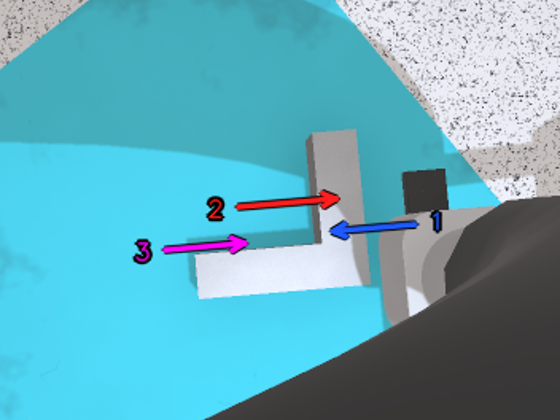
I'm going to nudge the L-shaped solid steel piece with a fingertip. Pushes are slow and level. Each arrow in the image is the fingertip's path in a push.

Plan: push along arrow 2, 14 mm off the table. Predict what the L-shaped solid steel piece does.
It slides, and turns clockwise by about 10° (seen from above).
